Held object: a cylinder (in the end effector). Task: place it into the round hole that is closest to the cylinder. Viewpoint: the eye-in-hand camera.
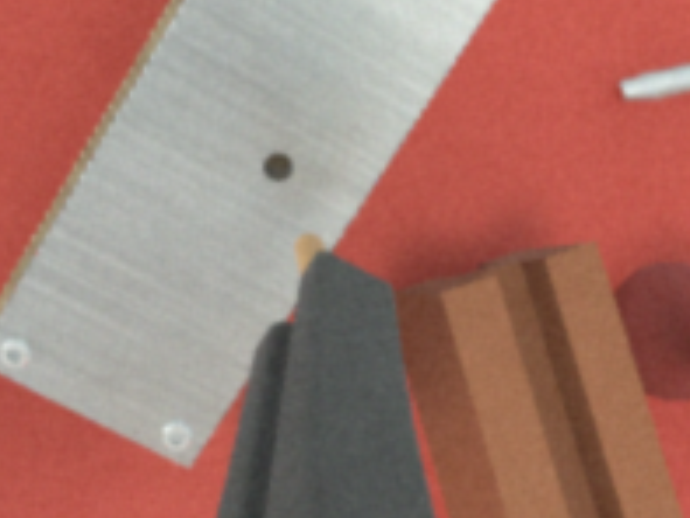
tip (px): [309, 247]
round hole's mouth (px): [278, 167]
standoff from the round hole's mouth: 11.5 mm
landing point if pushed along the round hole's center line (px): [310, 218]
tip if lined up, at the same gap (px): [275, 193]
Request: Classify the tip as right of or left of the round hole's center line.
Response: right
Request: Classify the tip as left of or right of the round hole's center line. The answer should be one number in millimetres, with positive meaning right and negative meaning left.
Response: 5.8
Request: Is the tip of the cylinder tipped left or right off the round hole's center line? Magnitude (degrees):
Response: Hard to tell from this view: somewhere between 25.0 deg left and 10.0 deg right. A closer look or another angle would help.
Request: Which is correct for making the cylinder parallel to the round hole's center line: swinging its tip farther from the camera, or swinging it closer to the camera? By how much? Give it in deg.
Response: Can't tell exactly from this view: somewhere between 25.0 deg closer and 12.0 deg farther. I'd look again from closer, or from another side.
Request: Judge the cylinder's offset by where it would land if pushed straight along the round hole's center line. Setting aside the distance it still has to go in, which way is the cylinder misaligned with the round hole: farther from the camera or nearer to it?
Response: Farther
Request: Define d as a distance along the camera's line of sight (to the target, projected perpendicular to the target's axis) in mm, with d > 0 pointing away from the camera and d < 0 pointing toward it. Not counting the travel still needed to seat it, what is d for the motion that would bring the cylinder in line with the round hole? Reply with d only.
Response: -8.8
